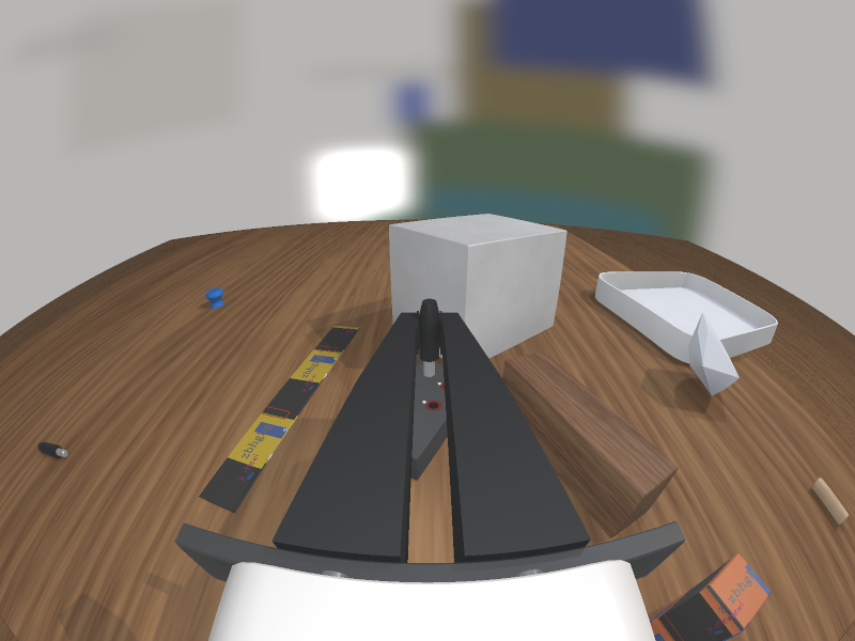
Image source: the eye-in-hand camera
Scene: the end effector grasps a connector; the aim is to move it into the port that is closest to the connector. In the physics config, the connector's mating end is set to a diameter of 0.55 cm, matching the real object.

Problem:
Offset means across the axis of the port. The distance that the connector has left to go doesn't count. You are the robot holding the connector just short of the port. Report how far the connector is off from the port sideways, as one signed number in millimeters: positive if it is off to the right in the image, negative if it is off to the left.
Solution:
-2.4 mm
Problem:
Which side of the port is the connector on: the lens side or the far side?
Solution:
the lens side
